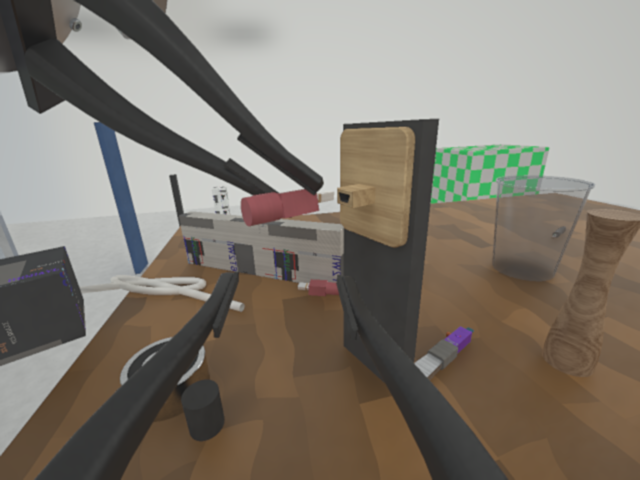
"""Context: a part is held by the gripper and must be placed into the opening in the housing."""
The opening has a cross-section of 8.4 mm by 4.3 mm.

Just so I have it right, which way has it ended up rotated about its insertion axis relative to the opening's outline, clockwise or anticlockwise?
Anticlockwise

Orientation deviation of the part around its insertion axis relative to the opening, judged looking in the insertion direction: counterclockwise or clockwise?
counterclockwise

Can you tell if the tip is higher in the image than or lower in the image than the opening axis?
Higher

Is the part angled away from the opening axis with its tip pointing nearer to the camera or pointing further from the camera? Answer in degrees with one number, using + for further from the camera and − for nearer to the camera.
-1

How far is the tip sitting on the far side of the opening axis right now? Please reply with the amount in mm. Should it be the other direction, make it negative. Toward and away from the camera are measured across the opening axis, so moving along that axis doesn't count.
-3.6

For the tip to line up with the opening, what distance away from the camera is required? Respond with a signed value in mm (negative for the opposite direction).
+3.6
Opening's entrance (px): (344,197)
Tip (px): (329,195)
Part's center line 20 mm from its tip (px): (289,203)
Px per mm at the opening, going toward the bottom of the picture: 2.2
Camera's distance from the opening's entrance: 13.8 cm
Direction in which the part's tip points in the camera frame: [0.85, -0.23, 0.48]
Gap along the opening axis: 10.3 mm
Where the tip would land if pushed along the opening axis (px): (348,192)
